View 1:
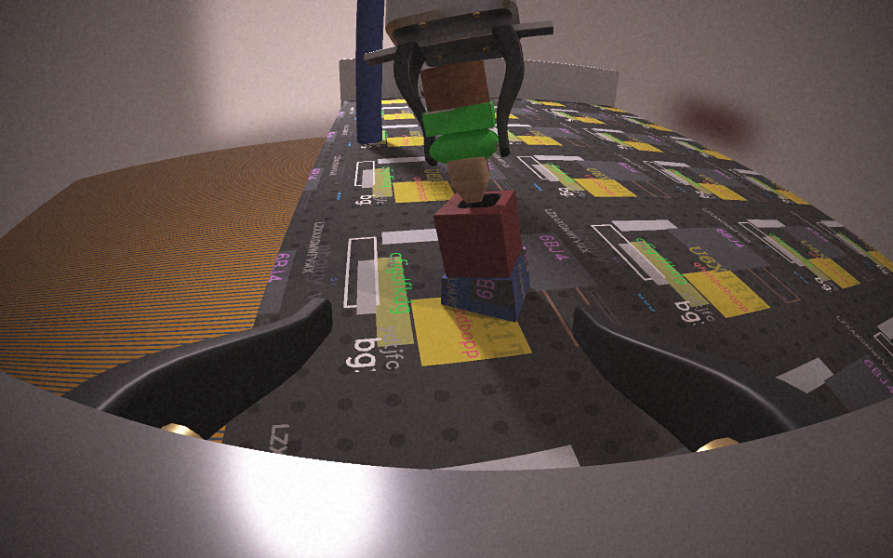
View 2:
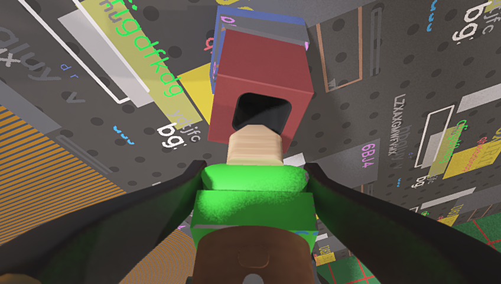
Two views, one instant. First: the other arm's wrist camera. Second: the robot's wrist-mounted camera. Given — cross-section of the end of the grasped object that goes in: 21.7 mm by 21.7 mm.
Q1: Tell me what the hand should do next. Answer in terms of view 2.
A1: Swing the grasped object's rear end 2.7° to the far side, pivoting on its leading end. Twist it 12.0° clockwise, as seen from its rear end. Shift the grasped object 2 mm right and 7 mm to the near side. Then push it straight in.
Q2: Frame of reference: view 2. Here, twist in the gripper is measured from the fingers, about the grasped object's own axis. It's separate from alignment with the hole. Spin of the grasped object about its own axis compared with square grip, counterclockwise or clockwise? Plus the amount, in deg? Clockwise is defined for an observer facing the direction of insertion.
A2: 0.0°
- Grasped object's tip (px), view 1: x=474, y=200
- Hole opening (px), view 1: x=479, y=200
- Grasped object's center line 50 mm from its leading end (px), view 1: x=460, y=116
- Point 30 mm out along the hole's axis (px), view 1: x=471, y=152
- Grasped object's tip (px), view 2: x=255, y=132
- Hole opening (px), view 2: x=260, y=116
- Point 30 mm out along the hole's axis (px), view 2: x=260, y=169
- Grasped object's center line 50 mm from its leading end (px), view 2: x=253, y=232
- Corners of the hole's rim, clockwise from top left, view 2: x=241, y=92, x=292, y=102, x=278, y=138, x=232, y=130
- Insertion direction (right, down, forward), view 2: [0.03, -0.72, 0.69]
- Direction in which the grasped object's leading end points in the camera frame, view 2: [0.02, -0.69, 0.73]
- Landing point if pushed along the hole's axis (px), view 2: x=255, y=128
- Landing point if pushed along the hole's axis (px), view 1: x=475, y=204
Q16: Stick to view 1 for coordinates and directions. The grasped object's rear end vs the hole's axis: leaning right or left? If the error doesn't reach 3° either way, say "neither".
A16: neither
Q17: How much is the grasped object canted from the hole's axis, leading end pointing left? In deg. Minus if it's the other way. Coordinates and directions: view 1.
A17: 0.6
